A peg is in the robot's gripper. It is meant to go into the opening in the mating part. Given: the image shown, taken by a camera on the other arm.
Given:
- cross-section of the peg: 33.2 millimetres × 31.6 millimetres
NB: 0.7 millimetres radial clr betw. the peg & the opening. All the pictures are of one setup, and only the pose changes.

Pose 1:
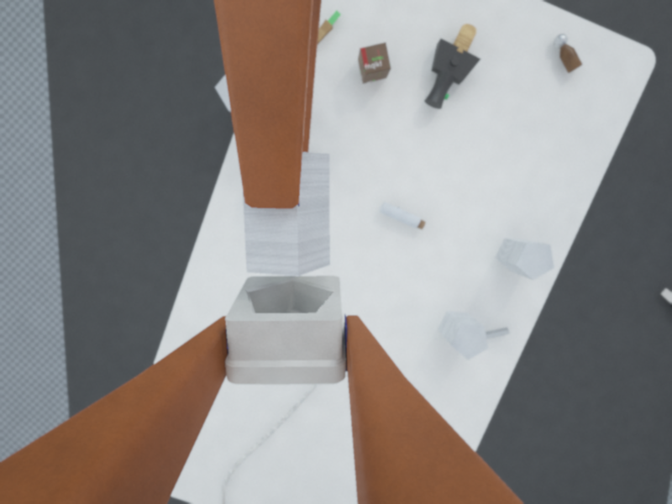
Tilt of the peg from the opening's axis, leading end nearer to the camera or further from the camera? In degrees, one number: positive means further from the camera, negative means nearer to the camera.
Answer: -6

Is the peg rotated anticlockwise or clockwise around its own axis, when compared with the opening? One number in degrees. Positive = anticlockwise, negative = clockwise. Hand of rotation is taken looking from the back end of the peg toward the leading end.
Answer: -15

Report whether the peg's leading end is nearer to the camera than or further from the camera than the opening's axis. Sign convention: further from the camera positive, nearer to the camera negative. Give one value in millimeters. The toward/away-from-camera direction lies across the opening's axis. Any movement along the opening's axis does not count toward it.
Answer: 4.3

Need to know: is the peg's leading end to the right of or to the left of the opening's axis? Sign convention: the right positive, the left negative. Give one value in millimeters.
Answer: -0.6

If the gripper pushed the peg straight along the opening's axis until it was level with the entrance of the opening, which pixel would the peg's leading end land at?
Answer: (287, 291)

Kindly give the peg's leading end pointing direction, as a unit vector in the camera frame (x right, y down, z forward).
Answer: [0.00, 0.98, 0.20]

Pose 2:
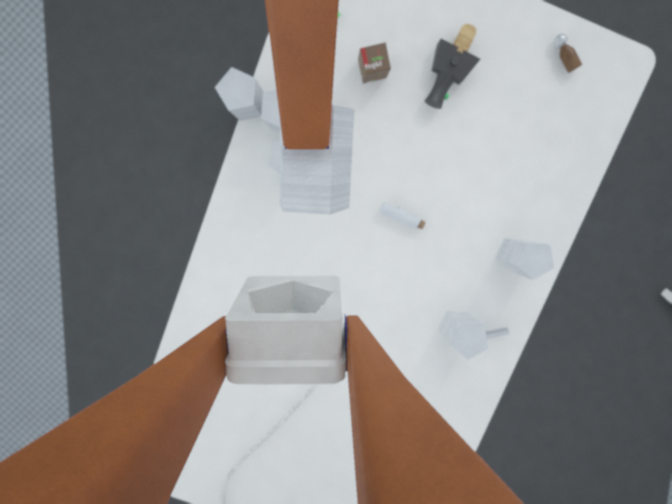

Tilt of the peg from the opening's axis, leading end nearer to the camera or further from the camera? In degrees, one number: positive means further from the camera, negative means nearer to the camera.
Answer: -1

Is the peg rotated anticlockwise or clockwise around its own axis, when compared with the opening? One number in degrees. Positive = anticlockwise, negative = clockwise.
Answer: -8

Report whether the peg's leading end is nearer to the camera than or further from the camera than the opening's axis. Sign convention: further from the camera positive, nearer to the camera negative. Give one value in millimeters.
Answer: 33.0

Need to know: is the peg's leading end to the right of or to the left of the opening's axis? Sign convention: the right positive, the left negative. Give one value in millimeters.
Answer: 10.8

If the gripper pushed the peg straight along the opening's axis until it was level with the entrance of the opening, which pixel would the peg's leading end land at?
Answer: (313, 266)

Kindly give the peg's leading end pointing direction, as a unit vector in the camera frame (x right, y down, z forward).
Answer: [-0.04, 0.96, 0.28]

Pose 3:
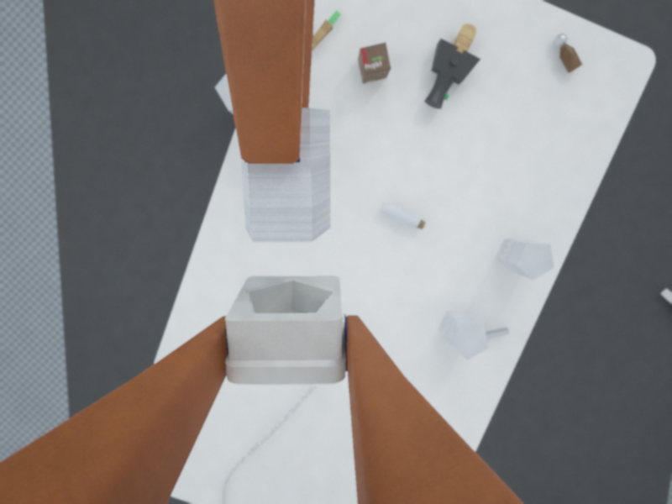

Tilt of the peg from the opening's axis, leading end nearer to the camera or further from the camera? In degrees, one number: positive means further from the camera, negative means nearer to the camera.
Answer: 0

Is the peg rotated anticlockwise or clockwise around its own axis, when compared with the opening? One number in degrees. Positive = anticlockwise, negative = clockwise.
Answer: 0

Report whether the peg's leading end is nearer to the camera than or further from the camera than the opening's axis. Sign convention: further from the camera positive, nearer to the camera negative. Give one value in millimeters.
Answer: 0.0

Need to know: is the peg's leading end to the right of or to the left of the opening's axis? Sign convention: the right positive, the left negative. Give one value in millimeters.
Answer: 0.0

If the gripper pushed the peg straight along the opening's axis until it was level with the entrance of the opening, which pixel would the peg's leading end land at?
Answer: (289, 295)

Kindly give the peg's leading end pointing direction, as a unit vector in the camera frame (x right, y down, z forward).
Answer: [0.00, 0.95, 0.30]

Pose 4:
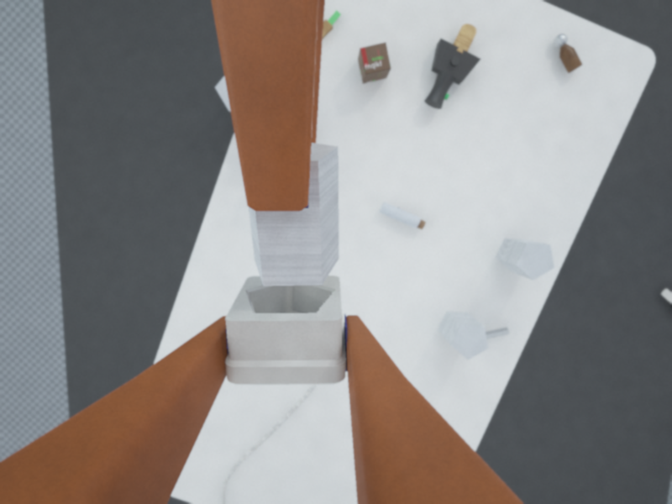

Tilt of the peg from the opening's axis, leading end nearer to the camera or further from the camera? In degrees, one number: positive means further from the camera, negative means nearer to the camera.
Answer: 9

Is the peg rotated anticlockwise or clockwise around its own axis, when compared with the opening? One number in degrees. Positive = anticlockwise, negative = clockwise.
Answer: 0

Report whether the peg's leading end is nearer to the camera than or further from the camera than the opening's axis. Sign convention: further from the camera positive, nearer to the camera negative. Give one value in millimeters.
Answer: -3.4

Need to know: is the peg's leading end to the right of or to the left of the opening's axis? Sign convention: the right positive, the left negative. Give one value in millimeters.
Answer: 3.0

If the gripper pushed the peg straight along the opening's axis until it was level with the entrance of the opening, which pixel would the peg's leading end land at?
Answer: (296, 298)

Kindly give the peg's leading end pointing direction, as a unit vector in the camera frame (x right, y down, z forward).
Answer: [0.01, 0.89, 0.45]

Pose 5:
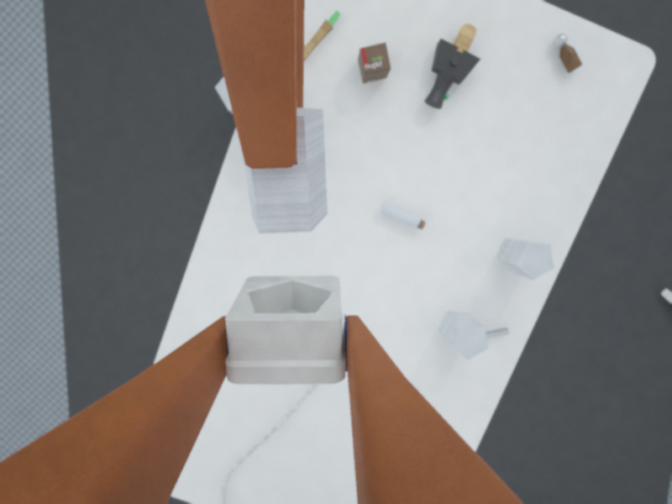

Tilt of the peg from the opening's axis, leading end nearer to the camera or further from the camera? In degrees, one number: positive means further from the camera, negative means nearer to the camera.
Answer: 8

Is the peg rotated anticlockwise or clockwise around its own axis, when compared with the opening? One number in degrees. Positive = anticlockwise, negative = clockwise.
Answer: 0

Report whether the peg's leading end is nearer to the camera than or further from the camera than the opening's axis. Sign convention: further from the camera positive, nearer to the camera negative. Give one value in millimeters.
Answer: 19.8

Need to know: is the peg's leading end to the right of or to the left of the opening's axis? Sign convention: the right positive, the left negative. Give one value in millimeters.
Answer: 1.0

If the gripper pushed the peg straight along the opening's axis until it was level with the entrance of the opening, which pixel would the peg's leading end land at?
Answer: (290, 277)

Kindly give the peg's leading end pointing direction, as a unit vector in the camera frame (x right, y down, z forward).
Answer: [0.03, 0.90, 0.43]

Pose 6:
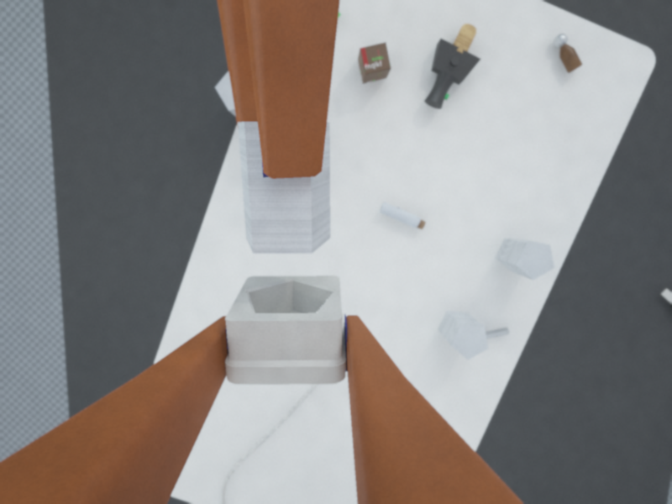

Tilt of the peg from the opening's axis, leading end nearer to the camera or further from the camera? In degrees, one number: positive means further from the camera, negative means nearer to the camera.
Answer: 0

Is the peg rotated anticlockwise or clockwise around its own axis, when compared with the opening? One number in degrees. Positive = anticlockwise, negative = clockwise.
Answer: 0

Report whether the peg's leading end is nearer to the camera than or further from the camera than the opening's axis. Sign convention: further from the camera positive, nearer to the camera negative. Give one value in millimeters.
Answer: 0.0

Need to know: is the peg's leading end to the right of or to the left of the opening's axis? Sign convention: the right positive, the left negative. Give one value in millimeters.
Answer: -0.1

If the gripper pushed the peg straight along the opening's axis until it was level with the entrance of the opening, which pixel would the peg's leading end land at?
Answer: (289, 295)

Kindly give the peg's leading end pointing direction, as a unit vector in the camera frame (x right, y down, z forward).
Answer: [0.00, 0.95, 0.30]
